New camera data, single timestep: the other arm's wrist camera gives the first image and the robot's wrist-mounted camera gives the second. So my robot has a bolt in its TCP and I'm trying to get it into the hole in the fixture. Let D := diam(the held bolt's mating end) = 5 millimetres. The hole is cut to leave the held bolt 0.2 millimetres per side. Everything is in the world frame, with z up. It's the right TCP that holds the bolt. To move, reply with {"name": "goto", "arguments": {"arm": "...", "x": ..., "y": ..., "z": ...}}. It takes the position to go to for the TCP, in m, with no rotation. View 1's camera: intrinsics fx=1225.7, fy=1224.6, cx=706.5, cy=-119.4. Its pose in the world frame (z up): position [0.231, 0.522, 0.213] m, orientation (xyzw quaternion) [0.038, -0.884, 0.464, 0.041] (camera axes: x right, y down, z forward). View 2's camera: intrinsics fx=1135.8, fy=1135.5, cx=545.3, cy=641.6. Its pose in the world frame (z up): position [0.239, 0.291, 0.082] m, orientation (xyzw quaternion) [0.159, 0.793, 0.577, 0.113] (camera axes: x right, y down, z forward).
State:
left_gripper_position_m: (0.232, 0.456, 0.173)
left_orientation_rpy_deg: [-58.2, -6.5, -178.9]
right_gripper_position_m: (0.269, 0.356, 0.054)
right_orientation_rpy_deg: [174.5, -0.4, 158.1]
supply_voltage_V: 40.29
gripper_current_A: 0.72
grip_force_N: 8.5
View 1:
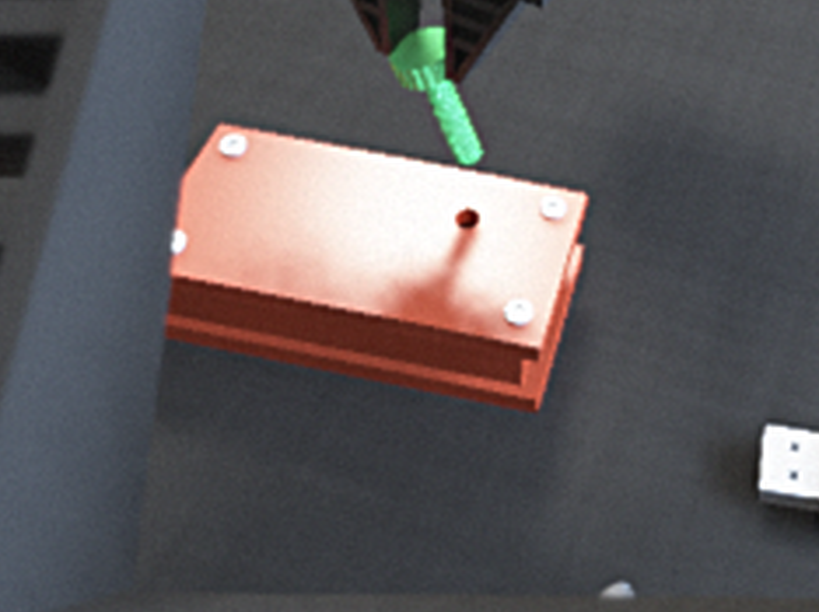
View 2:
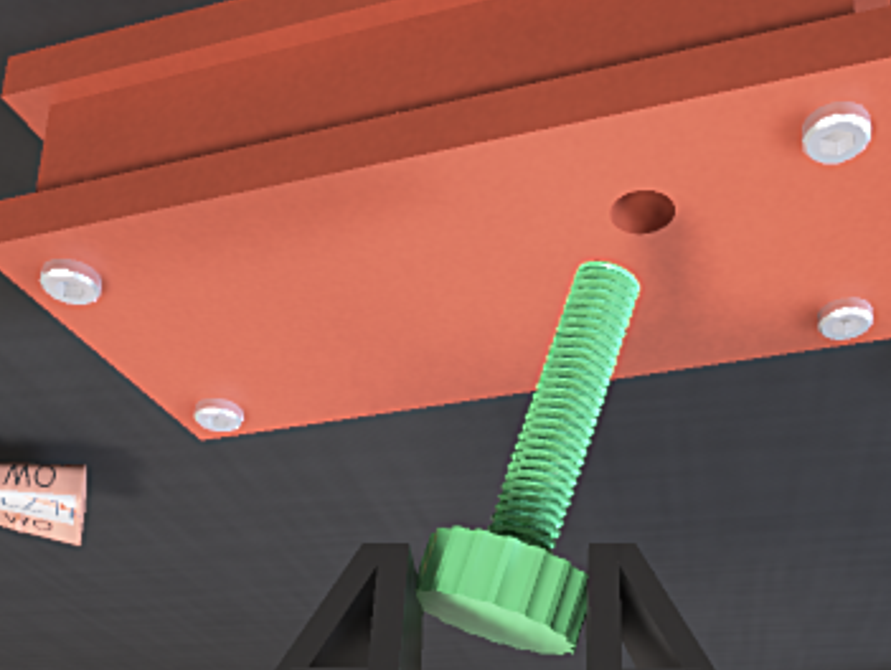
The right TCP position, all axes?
(0.269, 0.356, 0.054)
